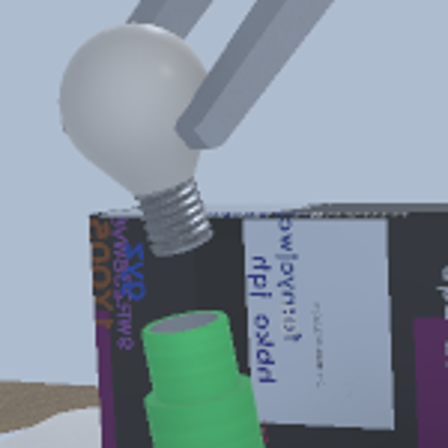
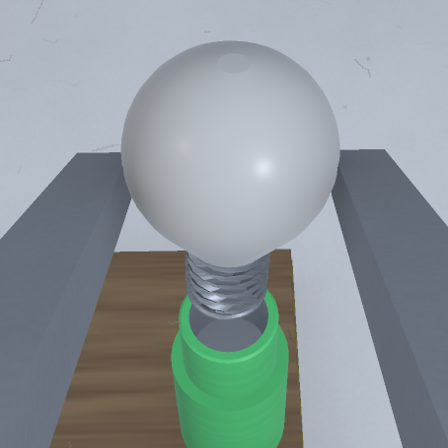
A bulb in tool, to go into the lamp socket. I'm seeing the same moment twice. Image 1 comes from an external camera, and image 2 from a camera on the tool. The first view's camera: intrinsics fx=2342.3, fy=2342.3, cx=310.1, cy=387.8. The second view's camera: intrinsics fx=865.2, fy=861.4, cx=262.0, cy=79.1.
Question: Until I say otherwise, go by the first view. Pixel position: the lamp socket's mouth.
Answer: [184, 322]

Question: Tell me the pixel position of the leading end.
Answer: [183, 244]

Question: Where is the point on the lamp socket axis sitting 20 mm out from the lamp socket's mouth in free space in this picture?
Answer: [162, 216]

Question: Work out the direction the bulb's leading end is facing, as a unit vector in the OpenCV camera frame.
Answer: [0.29, 0.90, 0.31]

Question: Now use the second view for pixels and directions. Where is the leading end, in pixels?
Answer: [226, 288]

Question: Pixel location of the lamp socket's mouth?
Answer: [228, 315]

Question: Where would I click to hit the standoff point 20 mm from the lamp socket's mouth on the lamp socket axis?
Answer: [226, 244]

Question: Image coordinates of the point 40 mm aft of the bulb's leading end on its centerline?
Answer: [233, 71]

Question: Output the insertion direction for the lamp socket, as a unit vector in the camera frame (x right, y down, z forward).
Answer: [-0.01, 0.70, 0.71]

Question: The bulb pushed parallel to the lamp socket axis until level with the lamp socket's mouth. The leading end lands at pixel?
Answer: [228, 335]

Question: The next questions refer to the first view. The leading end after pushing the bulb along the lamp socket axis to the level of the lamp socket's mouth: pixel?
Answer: [198, 317]

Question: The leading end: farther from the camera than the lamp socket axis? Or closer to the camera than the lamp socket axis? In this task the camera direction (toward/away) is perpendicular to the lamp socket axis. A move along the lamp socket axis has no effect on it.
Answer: farther

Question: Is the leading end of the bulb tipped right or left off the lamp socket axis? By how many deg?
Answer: right, 7 degrees

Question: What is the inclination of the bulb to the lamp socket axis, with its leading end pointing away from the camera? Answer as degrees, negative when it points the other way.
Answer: +3

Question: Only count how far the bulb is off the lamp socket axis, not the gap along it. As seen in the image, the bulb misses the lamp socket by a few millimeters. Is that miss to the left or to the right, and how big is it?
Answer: To the right, 3 mm

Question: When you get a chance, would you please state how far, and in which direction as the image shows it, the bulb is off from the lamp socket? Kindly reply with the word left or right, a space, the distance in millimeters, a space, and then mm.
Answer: right 3 mm
